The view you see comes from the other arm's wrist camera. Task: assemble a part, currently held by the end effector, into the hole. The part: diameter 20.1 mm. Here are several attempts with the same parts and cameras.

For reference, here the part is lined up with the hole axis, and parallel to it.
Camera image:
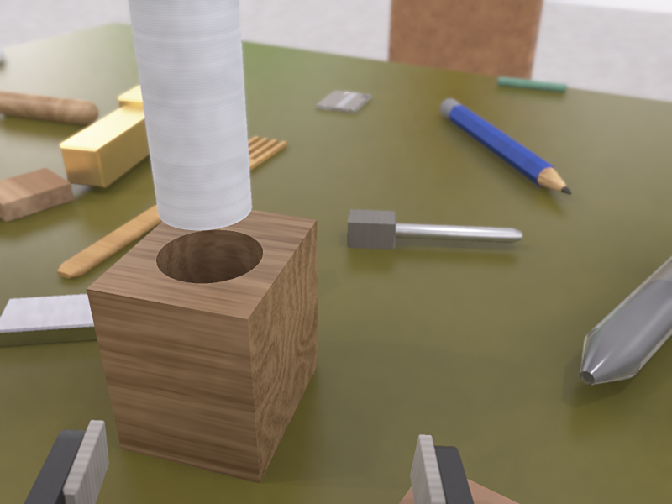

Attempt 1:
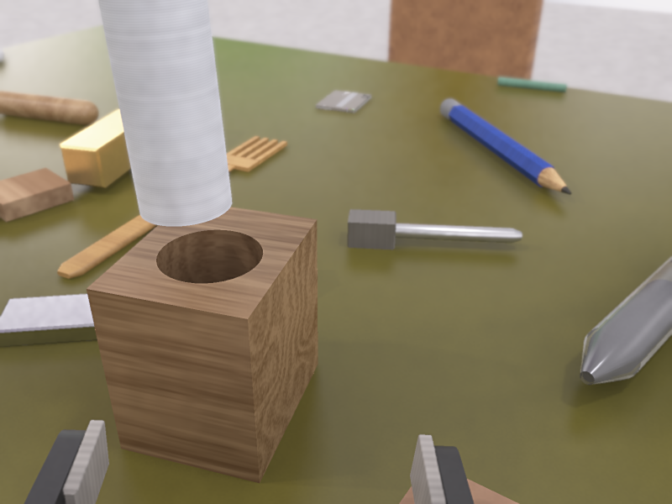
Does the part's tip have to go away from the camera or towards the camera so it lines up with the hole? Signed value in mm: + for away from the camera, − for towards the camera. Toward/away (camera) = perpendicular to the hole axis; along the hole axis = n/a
-3.1

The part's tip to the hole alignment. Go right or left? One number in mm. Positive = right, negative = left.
4.0

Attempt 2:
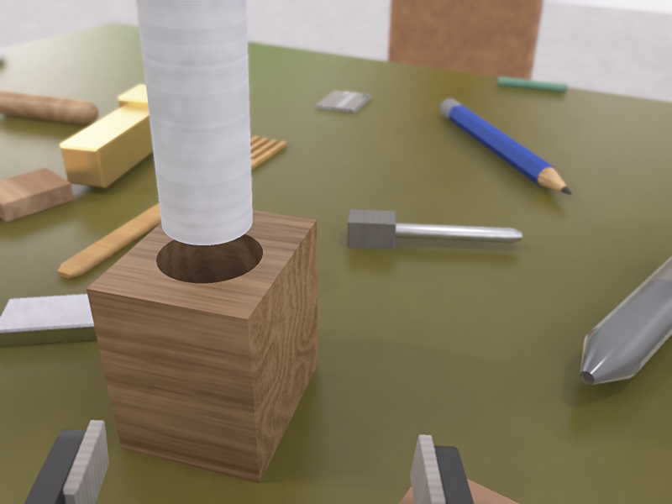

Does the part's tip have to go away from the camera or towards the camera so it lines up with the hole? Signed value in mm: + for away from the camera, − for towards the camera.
-2.7

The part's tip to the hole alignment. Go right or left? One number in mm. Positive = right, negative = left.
-0.2

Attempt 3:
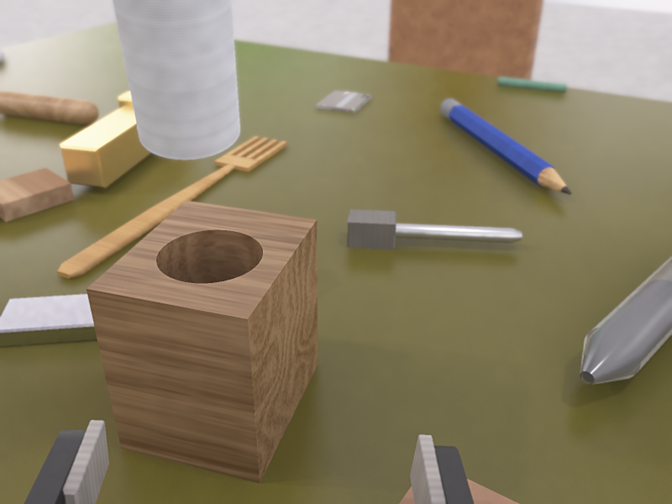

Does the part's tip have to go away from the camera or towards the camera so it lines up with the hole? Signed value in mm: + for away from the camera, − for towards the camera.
1.8

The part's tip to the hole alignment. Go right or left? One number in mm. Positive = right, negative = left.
1.5

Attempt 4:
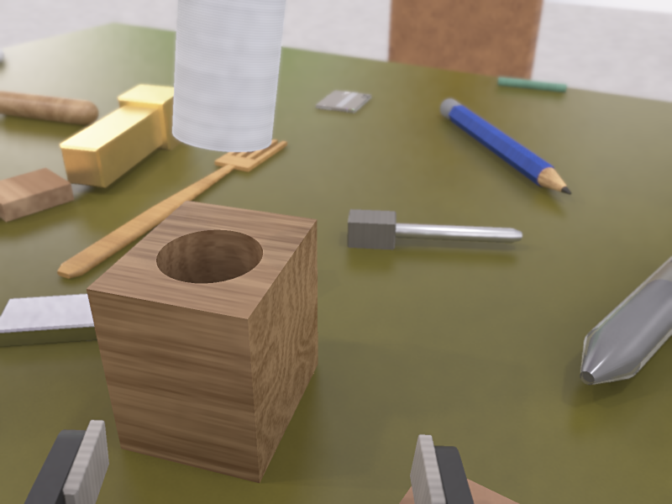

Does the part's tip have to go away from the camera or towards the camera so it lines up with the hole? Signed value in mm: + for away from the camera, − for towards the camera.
1.1

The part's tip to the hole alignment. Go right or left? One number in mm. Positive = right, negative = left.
-4.9

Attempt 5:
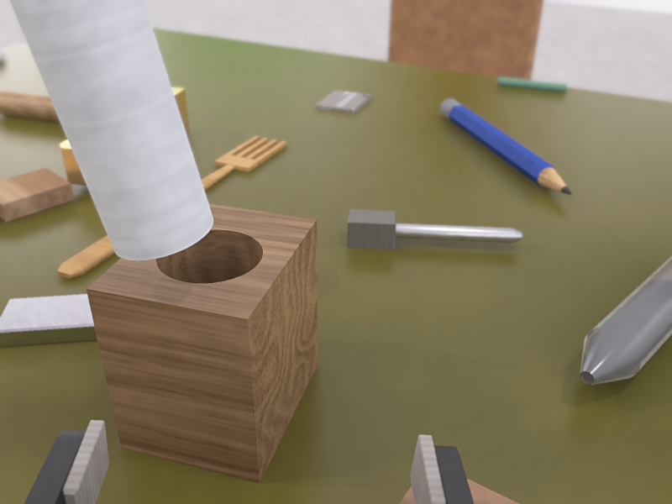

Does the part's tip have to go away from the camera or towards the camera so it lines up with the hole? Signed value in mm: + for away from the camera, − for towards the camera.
12.3

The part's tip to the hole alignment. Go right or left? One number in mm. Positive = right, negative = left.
8.9

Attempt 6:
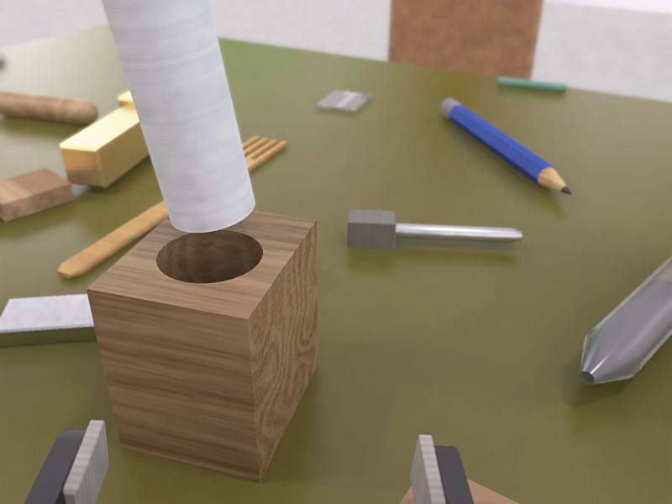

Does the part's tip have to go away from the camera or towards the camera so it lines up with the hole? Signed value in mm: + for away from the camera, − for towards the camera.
-9.9

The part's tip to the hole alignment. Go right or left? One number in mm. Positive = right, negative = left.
-1.6

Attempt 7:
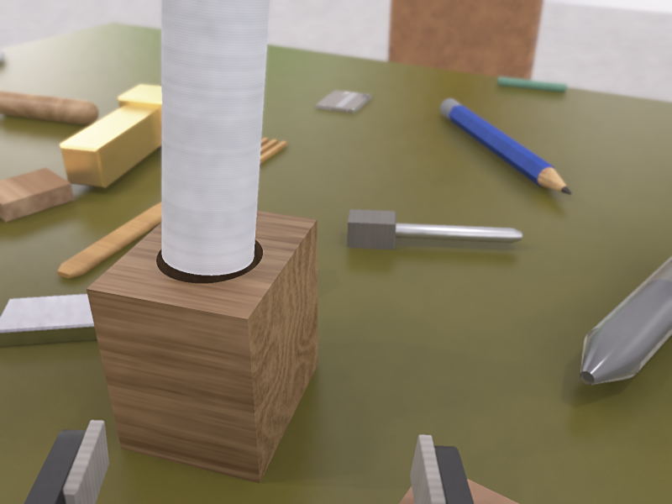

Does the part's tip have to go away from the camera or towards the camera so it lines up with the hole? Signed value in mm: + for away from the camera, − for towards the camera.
2.3

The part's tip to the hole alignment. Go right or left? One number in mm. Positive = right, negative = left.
0.4
